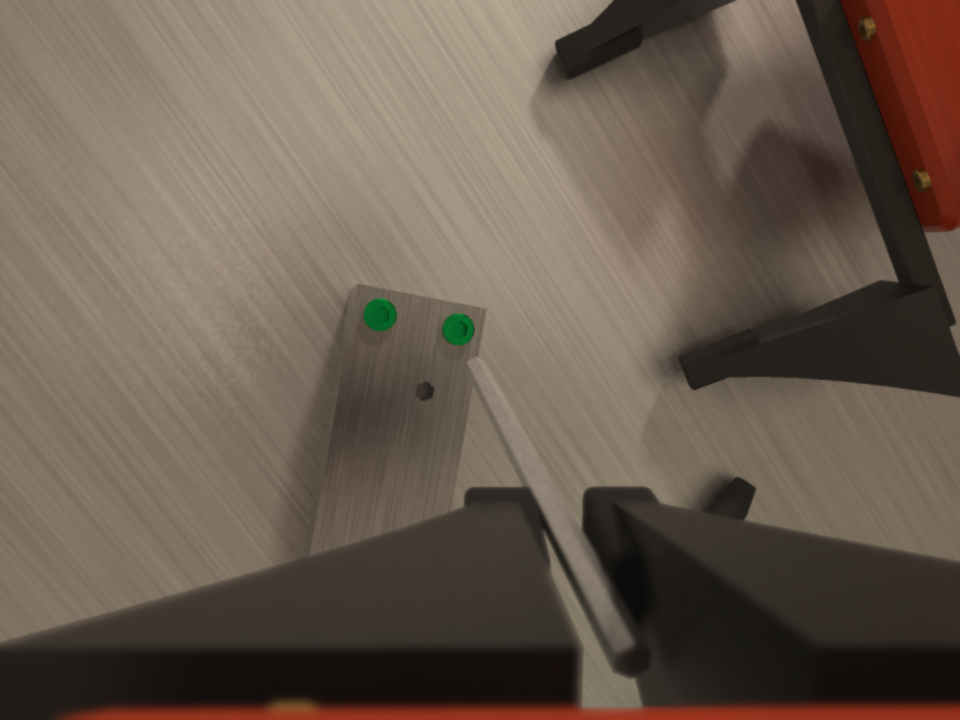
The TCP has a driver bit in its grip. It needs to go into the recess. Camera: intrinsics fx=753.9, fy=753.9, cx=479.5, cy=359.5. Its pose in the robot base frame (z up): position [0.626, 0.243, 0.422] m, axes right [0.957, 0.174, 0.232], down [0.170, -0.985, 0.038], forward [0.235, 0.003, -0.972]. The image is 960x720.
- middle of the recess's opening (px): x=424, y=391
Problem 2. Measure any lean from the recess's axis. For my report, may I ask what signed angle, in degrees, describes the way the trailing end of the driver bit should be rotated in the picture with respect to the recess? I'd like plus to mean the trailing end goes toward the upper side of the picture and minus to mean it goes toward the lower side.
+17°
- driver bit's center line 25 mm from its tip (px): x=506, y=423
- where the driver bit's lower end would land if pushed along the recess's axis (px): x=444, y=359
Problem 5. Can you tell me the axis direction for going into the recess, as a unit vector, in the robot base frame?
[0.00, 0.00, -1.00]
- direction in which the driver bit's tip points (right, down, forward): [-0.18, -0.32, 0.93]
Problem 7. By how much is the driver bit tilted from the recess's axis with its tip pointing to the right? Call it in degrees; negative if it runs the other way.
2
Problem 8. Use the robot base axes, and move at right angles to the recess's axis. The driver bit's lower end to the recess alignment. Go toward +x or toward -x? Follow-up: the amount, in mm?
2.9 mm -x
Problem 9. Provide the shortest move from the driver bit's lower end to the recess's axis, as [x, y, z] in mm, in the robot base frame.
[-2.9, -7.3, 0.0]
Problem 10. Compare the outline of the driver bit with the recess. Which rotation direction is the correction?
Clockwise
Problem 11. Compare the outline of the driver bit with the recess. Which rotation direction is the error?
Counterclockwise
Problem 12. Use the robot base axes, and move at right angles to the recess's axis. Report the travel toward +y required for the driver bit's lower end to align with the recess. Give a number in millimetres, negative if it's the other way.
-7.3
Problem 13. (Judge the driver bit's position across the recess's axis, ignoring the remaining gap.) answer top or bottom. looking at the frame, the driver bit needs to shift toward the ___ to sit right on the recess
bottom
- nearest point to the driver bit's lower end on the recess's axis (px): x=451, y=404
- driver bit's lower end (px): x=475, y=366
